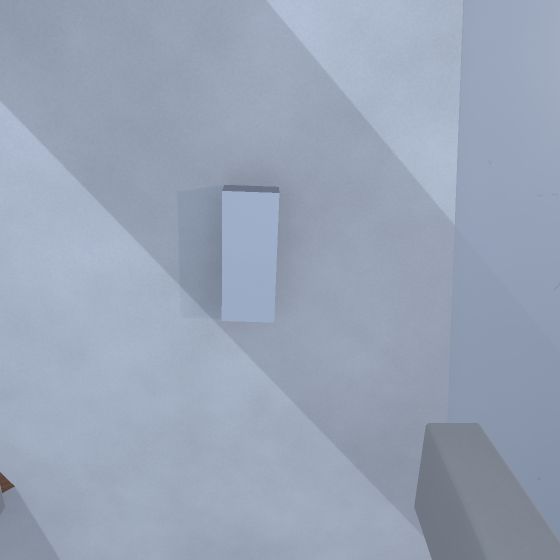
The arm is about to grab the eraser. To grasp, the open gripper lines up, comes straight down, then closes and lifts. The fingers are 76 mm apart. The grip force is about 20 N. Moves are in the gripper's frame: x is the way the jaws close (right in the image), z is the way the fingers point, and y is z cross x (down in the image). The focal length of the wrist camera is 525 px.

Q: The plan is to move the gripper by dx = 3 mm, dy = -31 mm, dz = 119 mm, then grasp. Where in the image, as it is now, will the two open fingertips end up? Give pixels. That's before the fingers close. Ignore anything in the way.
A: [146, 174] and [352, 177]

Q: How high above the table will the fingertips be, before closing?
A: 4 mm

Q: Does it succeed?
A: Yes.

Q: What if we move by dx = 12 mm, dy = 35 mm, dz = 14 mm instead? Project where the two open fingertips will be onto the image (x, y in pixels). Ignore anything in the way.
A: [104, 548] and [436, 548]

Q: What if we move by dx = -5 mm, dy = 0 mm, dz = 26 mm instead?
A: [30, 387] and [369, 389]
